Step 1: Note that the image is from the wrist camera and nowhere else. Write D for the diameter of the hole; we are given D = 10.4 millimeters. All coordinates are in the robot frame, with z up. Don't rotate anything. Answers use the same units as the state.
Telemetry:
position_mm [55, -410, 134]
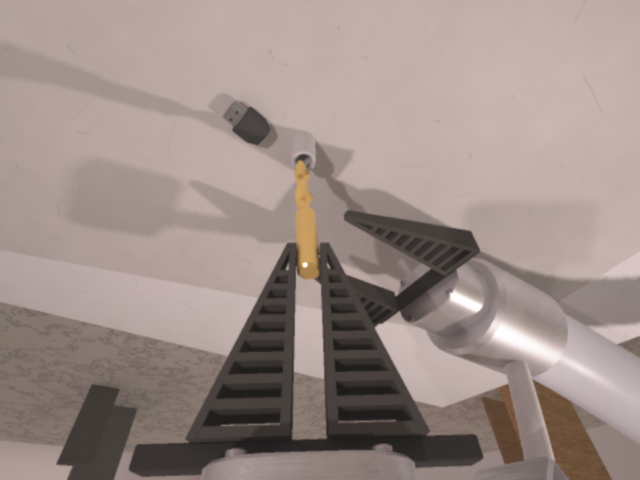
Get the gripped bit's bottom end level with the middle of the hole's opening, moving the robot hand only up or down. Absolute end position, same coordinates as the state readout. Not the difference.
[55, -410, 127]
